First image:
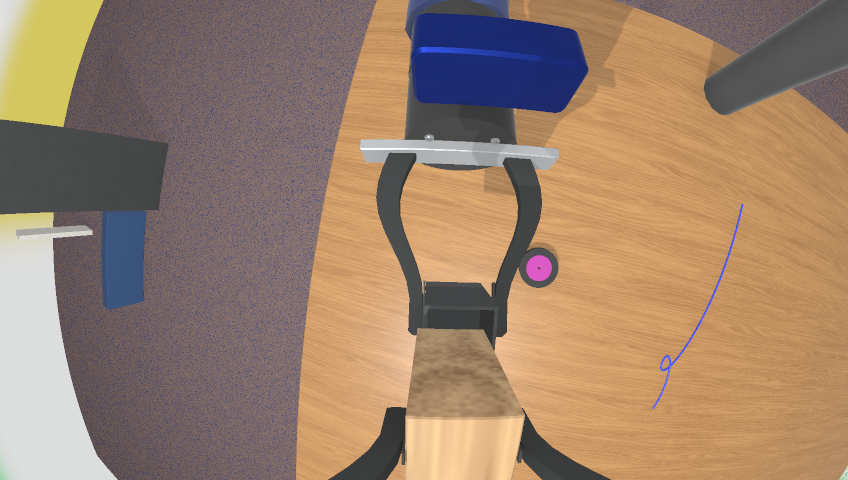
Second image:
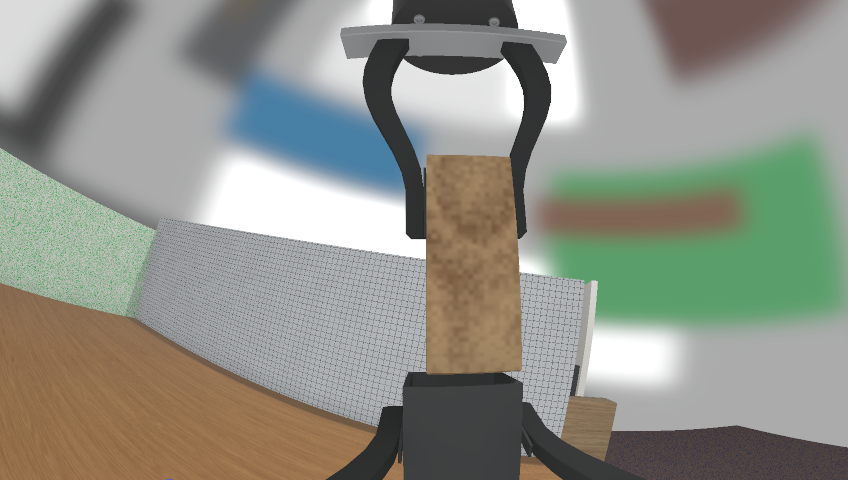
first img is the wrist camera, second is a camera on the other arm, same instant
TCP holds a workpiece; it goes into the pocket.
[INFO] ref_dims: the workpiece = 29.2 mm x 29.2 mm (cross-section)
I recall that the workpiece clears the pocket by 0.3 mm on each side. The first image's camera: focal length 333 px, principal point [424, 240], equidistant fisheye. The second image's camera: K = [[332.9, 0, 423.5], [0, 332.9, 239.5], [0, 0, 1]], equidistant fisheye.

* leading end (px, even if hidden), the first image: [449, 359]
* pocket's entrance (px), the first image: [459, 341]
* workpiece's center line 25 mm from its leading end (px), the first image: [452, 384]
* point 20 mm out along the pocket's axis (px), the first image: [463, 359]
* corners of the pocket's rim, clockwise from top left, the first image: [427, 308], [494, 310], [489, 370], [425, 369]
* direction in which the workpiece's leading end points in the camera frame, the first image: [0.02, -0.05, 1.00]
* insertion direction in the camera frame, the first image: [0.02, -0.07, 1.00]
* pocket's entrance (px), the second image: [457, 377]
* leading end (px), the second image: [468, 367]
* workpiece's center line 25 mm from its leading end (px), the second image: [468, 296]
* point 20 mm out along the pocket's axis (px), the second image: [457, 316]
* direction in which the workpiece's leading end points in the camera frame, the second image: [0.00, 0.97, -0.25]
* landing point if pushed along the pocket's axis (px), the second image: [468, 374]
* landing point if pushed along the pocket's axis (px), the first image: [448, 356]
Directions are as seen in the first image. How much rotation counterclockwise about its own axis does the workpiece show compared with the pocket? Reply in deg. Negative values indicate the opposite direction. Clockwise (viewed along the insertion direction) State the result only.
0
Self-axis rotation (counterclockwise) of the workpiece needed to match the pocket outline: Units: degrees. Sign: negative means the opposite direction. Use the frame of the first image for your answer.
0
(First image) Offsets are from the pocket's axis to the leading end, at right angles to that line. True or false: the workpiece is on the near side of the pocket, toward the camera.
False
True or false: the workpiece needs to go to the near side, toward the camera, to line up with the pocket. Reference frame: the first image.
True
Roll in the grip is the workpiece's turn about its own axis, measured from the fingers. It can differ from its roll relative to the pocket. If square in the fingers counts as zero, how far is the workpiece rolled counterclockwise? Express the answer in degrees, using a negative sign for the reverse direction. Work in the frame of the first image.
0
